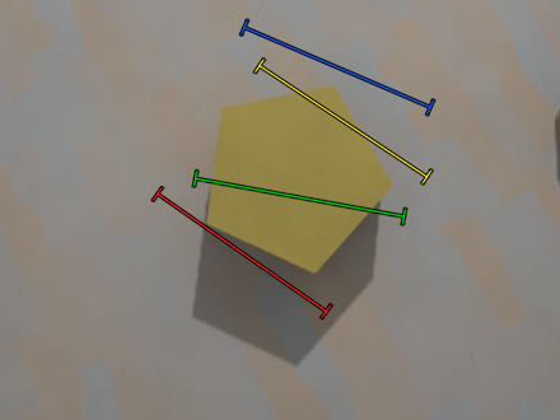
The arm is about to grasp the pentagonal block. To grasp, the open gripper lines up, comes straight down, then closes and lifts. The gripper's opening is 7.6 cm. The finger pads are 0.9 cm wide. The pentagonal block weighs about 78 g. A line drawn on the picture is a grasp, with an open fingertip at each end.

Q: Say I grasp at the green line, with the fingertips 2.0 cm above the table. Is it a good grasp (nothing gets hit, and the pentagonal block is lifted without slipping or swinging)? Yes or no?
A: Yes
